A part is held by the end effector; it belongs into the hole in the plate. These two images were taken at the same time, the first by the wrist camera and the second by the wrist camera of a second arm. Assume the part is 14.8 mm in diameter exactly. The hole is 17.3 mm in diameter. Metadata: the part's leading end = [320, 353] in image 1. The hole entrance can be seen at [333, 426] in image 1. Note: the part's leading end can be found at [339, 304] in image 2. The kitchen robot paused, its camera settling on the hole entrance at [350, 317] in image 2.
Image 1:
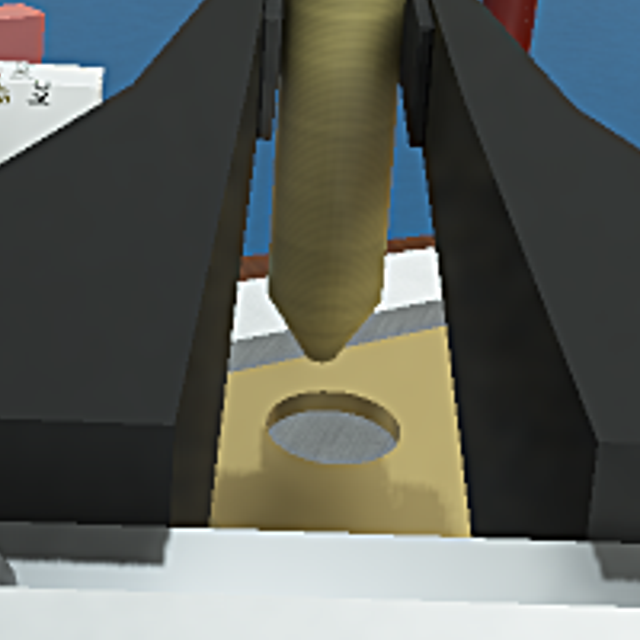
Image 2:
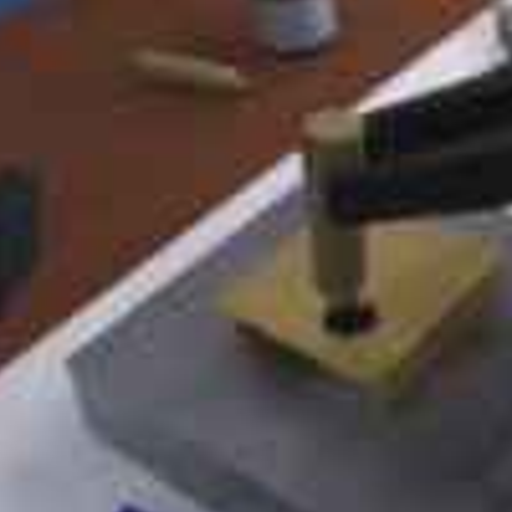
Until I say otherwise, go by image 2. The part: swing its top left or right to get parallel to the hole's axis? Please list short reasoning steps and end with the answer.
Tip at [339, 304]
50 mm back along its center line: [335, 158]
If it were straight, that would be at [320, 158]
The difference has a component of 15.5 px right
At about 3.88 px/mm, that's 15.5 / 3.88 = 4.0 mm
Its top leans asin(4.0 / 50) = 5° that way, so its tip points left
Answer: Left

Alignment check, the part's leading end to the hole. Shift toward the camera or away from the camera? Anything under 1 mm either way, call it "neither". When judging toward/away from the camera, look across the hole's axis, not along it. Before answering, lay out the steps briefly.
Image 2: tip at [339, 304], hole at [350, 317]
Image 1: tip at [320, 353], hole at [333, 426]
Let g be the gap along the axis, d the offset away from image 2's camera, and s the offset to the right in image 2
s ≈ -2.5 mm
In image 2 it looks 4.0 mm out along the axis: 0.75 g + 0.66 d = 4.0
In image 1 it looks -2.6 mm across the axis (right is positive): 0.98 d - 0.2 s = -2.6
Solving: g = 8.1 mm, d = -3.2 mm
Answer: Away

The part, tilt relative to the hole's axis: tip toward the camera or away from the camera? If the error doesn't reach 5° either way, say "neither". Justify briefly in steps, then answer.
If it were straight, the part would be seen about 49° from end-on
It's seen about 49° from end-on
Its top leans 49 - 49 = 0°
Answer: neither
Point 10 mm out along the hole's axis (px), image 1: [341, 353]
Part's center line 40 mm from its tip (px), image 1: [340, 60]
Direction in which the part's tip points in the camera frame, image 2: [0.01, 0.84, 0.55]
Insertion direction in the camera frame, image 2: [0.09, 0.84, 0.54]
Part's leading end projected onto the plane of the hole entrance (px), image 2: [342, 325]
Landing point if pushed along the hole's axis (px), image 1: [315, 411]
